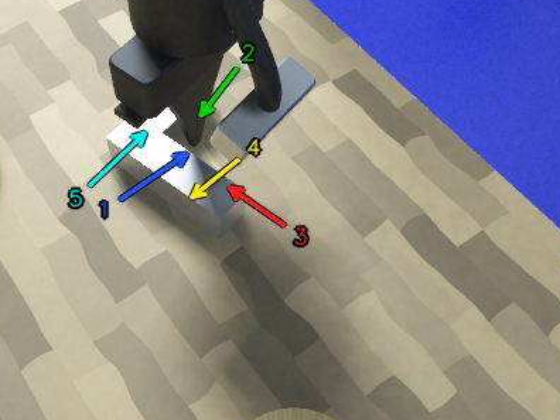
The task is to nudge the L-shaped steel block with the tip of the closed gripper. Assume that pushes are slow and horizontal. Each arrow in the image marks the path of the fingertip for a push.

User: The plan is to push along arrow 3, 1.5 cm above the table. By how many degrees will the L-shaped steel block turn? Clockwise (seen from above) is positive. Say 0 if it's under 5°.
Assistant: 0
